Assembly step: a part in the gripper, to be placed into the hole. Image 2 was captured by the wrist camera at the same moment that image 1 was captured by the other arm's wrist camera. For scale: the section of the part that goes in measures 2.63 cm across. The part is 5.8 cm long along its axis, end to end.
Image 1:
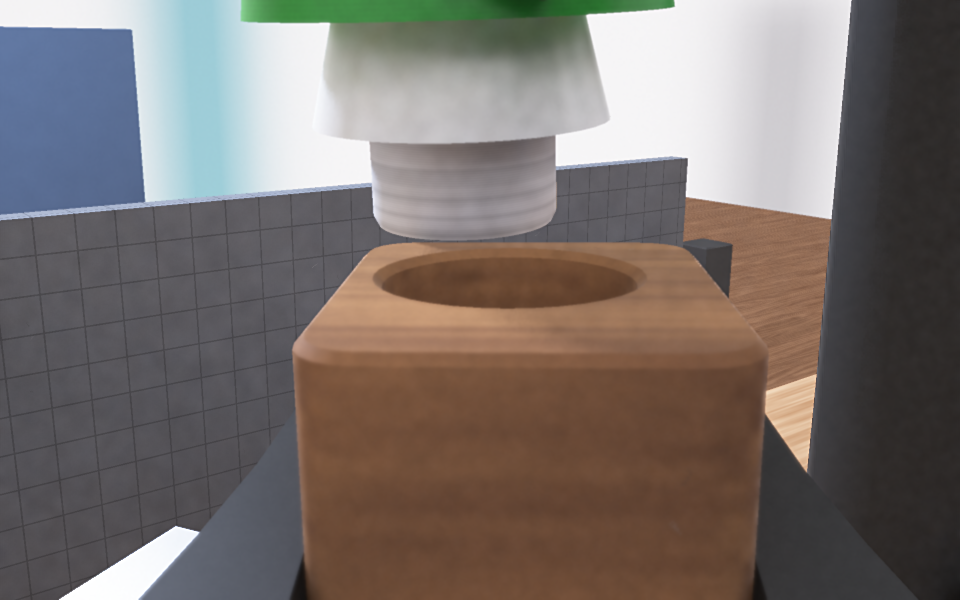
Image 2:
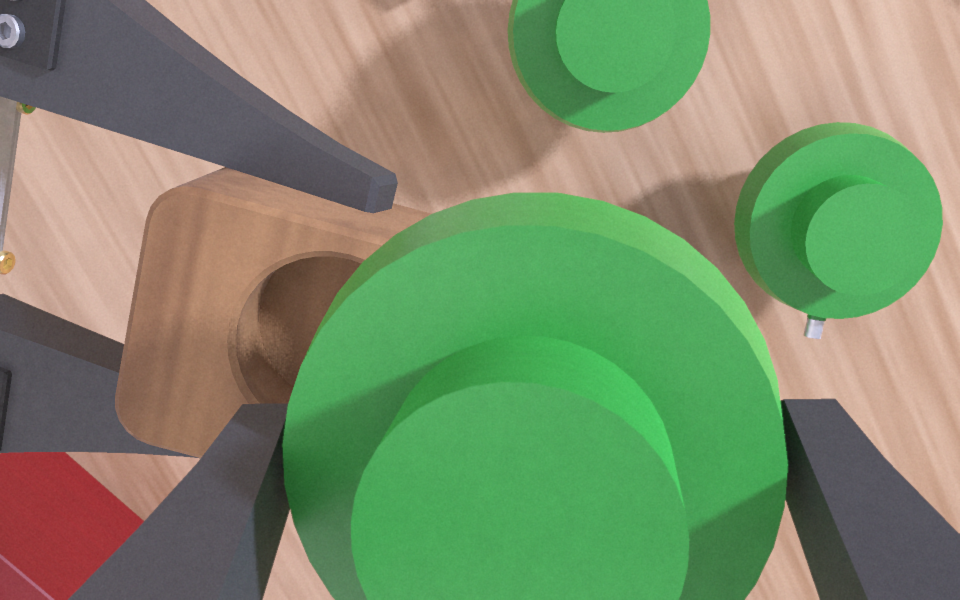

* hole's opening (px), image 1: (509, 274)
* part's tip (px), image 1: (465, 218)
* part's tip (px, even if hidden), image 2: (545, 365)
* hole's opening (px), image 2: (327, 350)
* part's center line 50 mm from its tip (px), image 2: (522, 507)
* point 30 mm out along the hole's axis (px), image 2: (278, 425)
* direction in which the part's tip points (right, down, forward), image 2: [0.11, -0.22, 0.97]
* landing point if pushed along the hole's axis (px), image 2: (545, 363)
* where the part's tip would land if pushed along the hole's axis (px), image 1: (465, 225)
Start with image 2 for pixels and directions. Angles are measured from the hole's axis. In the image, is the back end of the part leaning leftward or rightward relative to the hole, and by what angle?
Leftward, 4°
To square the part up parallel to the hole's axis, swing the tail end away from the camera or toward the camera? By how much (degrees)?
away, 1°
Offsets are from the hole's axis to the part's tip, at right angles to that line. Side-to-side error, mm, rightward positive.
31.9 mm
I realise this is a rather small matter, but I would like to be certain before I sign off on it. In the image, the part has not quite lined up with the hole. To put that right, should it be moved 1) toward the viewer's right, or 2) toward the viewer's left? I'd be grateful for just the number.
2
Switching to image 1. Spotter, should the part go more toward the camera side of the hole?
Yes
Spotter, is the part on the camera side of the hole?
No
